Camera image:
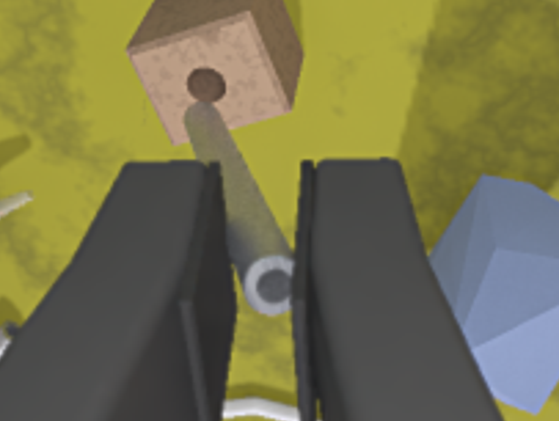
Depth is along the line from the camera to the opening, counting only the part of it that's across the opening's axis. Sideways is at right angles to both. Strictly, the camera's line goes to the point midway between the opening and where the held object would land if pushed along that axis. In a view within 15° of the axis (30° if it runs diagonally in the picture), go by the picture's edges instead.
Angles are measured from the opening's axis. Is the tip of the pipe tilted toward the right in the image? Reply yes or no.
no
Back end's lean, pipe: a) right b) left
a
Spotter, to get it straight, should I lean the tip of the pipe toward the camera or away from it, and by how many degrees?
Toward the camera, 20°
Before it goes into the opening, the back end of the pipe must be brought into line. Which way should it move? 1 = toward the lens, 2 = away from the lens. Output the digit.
2
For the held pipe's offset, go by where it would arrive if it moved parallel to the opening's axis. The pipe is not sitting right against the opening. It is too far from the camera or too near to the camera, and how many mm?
Too far from the camera, by 1.5 mm.
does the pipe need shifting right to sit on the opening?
no
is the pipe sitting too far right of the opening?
yes
